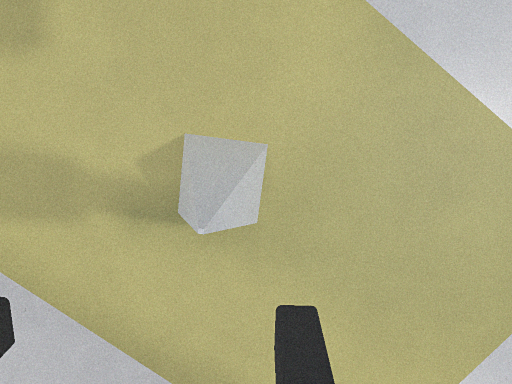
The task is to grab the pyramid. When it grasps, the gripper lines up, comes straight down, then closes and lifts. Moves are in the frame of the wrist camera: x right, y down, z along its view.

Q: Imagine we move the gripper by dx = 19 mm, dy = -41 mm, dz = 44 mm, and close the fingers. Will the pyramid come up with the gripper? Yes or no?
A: Yes

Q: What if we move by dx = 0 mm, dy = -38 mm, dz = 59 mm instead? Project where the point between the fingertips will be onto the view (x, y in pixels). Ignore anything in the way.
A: (180, 190)
